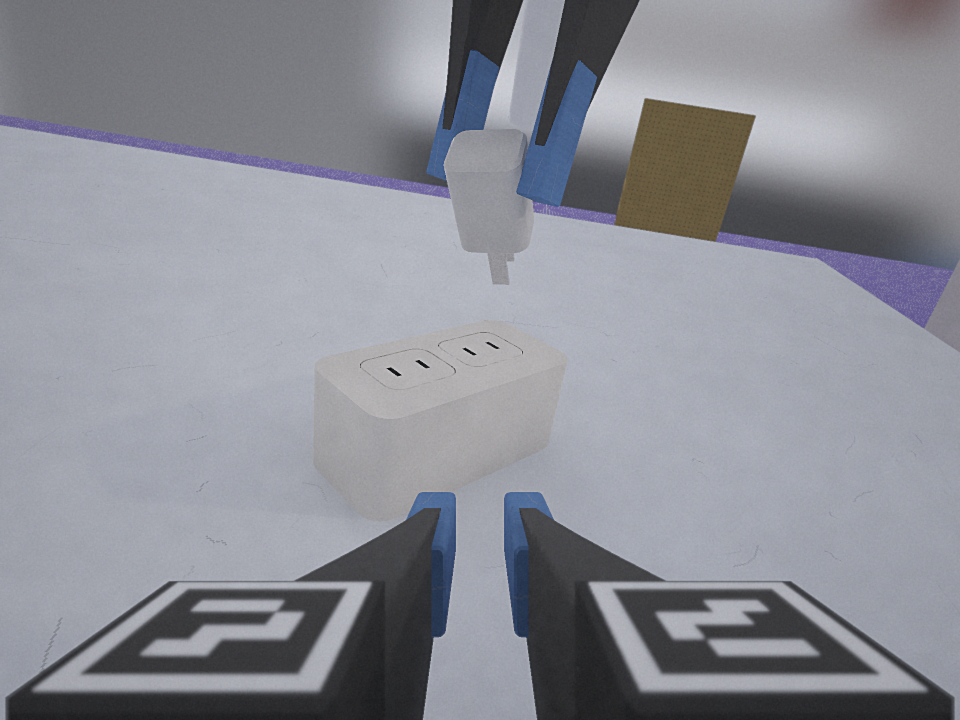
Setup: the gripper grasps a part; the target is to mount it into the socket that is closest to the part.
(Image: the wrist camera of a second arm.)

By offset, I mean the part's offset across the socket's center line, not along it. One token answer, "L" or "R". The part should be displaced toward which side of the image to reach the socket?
L
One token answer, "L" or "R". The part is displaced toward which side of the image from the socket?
R
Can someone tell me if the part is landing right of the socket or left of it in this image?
It's landing right of it.
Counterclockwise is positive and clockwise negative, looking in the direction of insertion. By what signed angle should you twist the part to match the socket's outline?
-36.5°
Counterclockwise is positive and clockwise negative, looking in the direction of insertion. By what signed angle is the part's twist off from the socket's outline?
+36.5°
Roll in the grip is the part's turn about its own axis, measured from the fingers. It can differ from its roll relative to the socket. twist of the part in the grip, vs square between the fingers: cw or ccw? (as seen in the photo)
ccw
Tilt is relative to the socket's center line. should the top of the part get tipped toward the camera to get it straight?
no
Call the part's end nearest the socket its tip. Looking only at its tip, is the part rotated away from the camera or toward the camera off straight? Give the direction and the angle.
Away from the camera, 27.2°
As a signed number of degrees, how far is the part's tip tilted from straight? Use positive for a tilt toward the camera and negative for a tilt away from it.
-27.2°
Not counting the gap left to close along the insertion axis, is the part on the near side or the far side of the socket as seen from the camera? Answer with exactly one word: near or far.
far
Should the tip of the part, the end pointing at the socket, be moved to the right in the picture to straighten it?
No
